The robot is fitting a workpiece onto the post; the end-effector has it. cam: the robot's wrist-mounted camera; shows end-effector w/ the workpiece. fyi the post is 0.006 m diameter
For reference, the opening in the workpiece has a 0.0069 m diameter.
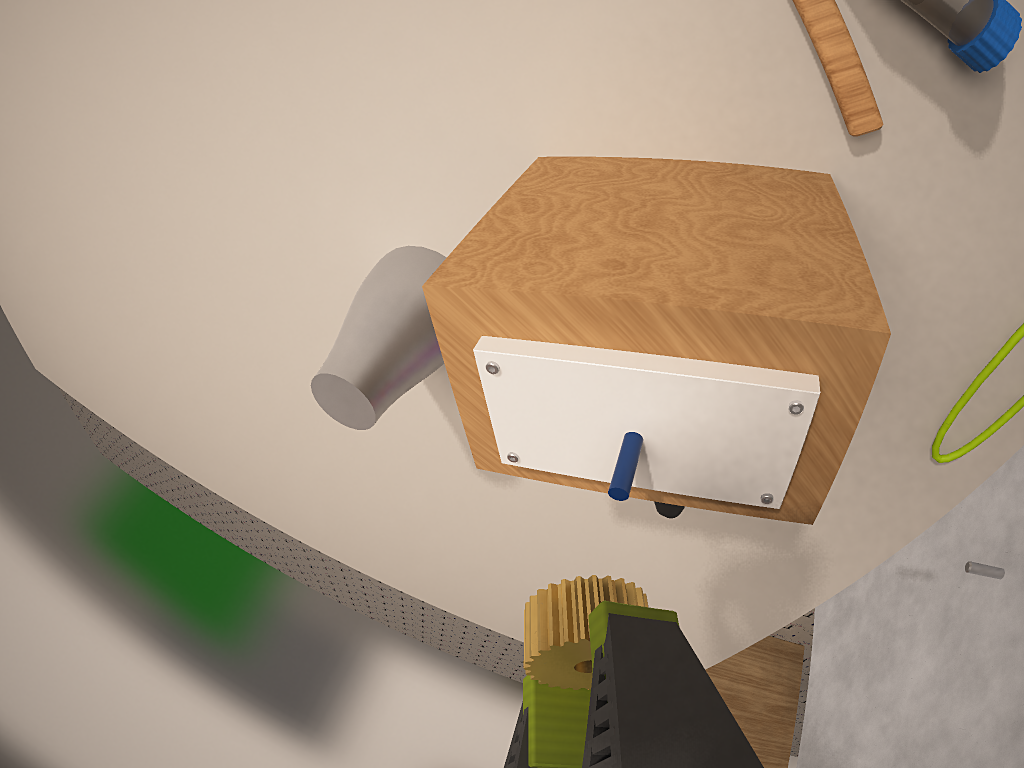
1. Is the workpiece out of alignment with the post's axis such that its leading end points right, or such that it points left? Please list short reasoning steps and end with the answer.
Leading end at x=586, y=608
10 mm back along its center line: x=589, y=647
If it were straight, that would be at x=573, y=647
The difference has a component of 14.9 px right
At about 4.58 px/mm, that's 14.9 / 4.58 = 3.3 mm
Its back end leans asin(3.3 / 10) = 19° that way, so its leading end points left
So: left

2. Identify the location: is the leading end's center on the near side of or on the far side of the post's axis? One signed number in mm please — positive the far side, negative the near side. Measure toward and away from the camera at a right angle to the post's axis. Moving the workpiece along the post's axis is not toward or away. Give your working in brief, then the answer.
Leading end at x=586, y=608, post at x=618, y=494
Gap along the axis ≈ 37.7 mm
Pushed straight on, it lands at x=624, y=480
Its miss has a component of 14.5 px to the near side
Scale that way ≈ 2.16 px/mm
Offset = 14.5 / 2.16 = 6.7 mm
So: -6.7

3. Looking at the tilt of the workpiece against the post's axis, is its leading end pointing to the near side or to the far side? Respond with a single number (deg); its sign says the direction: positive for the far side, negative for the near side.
9
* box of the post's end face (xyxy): [607, 487, 628, 500]
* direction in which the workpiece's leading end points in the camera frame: [0.02, -0.59, 0.81]
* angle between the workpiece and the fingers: 0°
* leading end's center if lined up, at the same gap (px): x=580, y=618
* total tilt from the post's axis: 21°
